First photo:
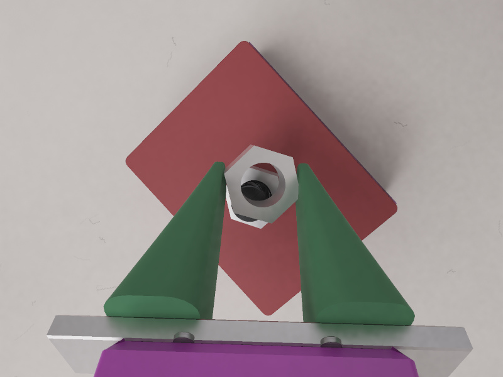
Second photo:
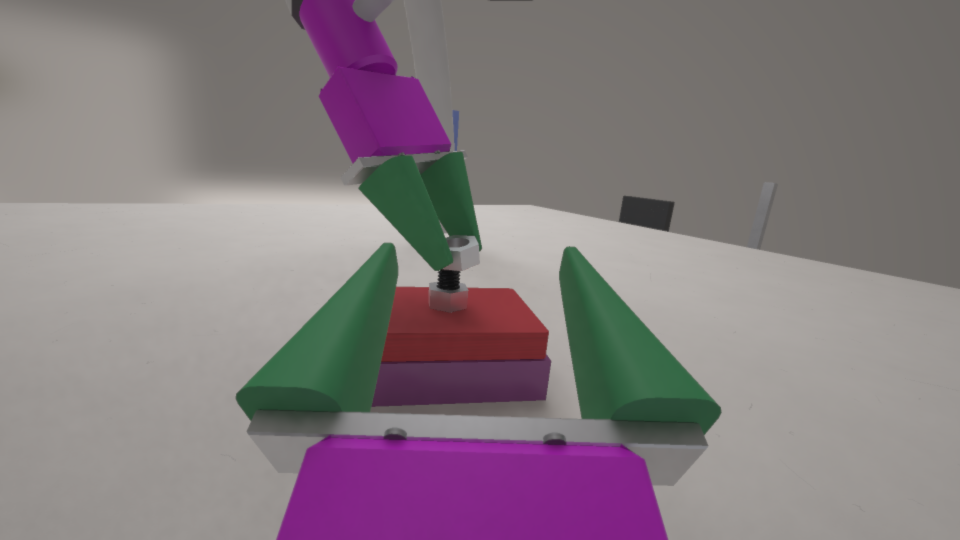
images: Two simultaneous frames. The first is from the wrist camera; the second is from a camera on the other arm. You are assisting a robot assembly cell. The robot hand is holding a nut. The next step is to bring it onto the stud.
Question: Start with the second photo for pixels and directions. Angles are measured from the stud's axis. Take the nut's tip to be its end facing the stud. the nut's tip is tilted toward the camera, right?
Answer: no

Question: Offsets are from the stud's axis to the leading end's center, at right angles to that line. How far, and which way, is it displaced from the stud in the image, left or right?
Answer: 5.9 mm right

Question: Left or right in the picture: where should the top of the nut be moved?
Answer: Right

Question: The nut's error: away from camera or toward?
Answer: Toward the camera.

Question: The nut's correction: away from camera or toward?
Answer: Away from the camera.

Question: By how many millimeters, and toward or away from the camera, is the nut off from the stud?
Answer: 9.3 mm toward the camera.
